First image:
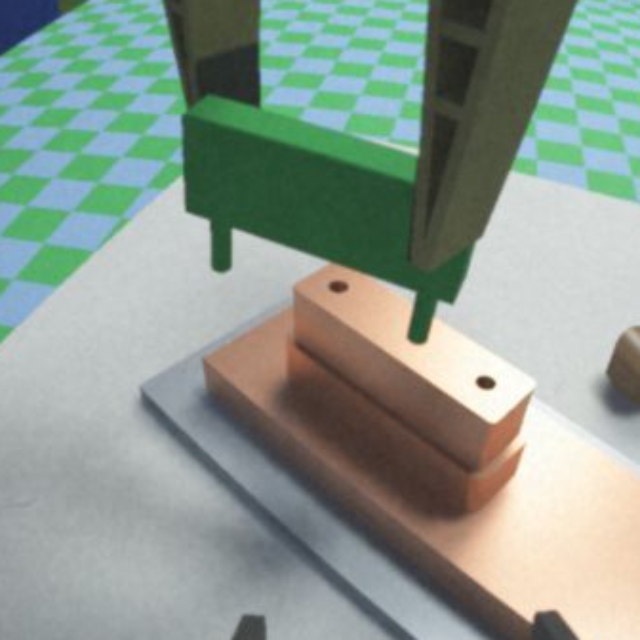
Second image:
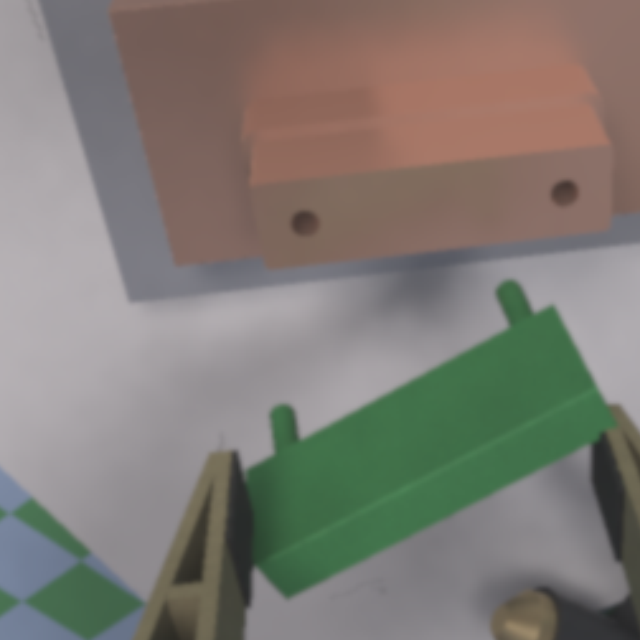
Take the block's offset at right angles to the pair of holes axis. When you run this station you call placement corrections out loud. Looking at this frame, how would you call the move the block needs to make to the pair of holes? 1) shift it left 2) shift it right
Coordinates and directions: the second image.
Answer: 2
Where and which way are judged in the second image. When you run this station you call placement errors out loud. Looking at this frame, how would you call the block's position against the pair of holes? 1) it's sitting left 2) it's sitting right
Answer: 1
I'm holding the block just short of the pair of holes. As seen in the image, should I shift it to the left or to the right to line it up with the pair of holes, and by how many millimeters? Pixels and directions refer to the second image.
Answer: To the right, 10.3 mm
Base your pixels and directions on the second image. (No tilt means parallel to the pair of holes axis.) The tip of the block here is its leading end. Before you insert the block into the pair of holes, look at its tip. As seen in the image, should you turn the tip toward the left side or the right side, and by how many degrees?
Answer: The right side, 6 degrees
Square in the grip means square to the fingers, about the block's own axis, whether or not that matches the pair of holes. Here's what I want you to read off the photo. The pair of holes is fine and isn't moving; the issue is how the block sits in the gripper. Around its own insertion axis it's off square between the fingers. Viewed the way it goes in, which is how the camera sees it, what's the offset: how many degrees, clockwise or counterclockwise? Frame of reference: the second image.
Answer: 23 degrees counterclockwise
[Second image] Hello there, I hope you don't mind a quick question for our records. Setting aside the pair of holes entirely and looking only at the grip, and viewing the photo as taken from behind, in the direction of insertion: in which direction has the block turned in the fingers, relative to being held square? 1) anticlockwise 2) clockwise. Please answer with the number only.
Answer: 1
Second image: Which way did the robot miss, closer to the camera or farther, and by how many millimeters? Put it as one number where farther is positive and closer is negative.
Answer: +17.7 mm
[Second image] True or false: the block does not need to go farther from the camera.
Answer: True
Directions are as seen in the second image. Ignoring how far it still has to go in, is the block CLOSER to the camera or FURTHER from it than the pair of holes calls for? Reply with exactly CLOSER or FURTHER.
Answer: FURTHER
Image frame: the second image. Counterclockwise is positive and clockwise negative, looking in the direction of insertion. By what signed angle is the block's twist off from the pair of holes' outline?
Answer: +23°
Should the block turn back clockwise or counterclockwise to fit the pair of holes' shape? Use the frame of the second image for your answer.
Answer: clockwise
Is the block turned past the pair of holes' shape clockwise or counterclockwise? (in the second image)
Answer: counterclockwise
